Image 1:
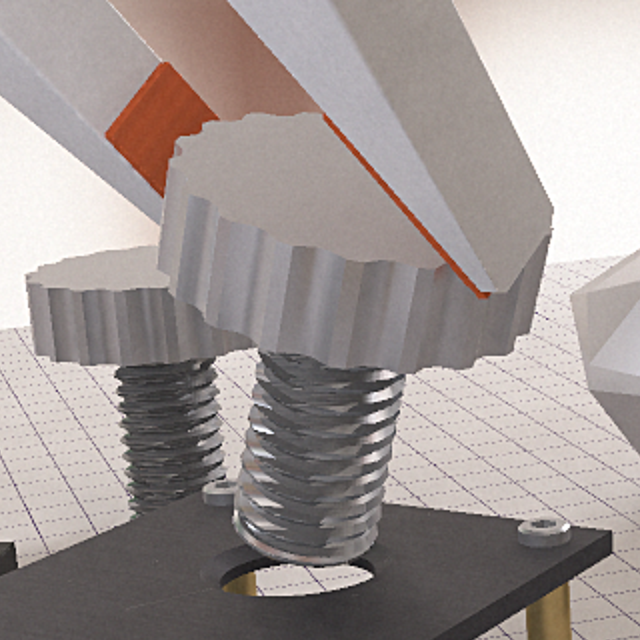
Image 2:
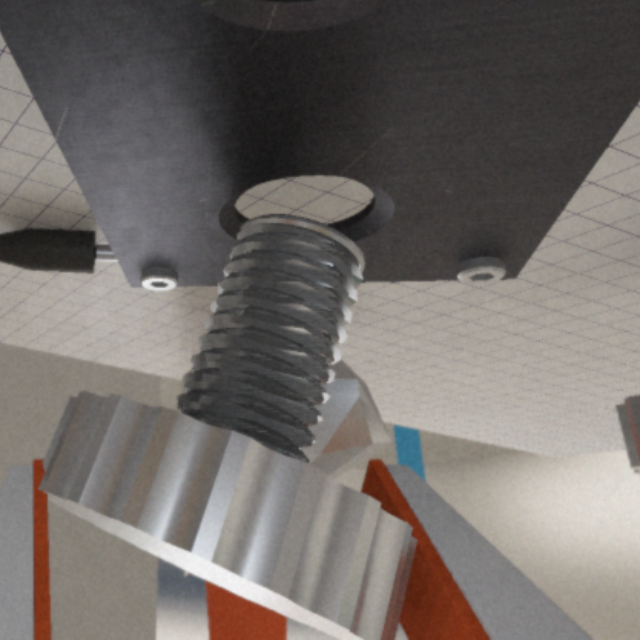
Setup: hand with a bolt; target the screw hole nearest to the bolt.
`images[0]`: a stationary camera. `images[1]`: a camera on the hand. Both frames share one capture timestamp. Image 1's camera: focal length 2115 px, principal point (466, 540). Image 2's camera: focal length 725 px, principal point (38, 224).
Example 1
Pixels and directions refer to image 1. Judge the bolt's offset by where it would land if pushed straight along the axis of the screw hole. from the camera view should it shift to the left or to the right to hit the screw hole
to the left
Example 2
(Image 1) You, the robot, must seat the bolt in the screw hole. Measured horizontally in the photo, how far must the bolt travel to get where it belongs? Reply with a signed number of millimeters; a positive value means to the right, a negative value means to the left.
-1.0 mm
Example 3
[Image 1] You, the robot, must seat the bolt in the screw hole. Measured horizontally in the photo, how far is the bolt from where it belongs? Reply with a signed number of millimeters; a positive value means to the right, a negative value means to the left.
+1.0 mm
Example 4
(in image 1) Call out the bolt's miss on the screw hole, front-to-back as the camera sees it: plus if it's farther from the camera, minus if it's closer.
+0.7 mm
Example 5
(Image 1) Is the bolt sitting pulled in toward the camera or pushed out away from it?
Pushed out away from the camera, 0.7 mm.
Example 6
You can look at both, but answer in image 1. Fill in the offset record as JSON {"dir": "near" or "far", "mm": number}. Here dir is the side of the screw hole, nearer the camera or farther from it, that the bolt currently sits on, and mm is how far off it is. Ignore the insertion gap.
{"dir": "far", "mm": 0.7}
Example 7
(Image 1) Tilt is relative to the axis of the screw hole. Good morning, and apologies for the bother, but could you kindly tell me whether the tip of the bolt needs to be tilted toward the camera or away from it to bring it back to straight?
Toward
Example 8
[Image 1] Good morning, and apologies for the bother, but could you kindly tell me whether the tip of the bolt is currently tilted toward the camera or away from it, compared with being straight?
Away
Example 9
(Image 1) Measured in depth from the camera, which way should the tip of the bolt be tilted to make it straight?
Toward the camera
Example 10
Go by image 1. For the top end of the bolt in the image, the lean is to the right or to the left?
right
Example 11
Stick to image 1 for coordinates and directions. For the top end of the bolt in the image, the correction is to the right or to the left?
left
